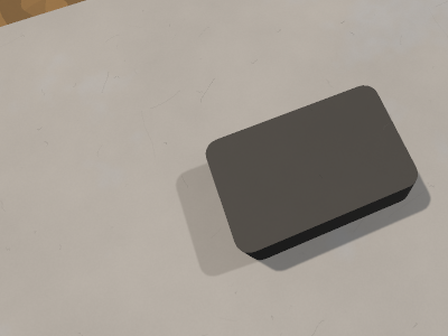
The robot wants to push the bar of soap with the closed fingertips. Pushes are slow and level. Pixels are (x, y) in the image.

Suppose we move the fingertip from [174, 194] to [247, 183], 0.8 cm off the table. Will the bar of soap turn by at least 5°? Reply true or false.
false
